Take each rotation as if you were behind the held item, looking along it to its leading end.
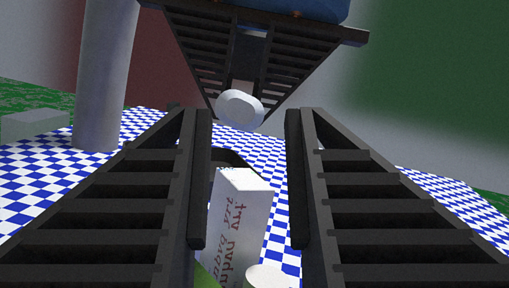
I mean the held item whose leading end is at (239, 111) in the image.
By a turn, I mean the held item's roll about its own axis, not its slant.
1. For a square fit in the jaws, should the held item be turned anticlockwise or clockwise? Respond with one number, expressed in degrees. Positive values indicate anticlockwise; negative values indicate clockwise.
-15
